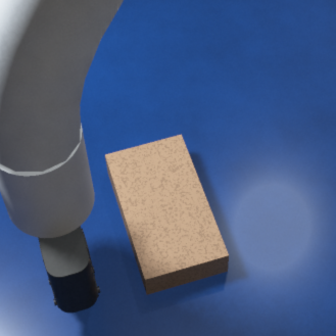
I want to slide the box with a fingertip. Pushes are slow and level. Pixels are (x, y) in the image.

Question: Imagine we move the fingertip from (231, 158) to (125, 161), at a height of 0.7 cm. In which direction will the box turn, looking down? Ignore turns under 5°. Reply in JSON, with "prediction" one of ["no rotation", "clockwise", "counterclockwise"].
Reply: {"prediction": "counterclockwise"}
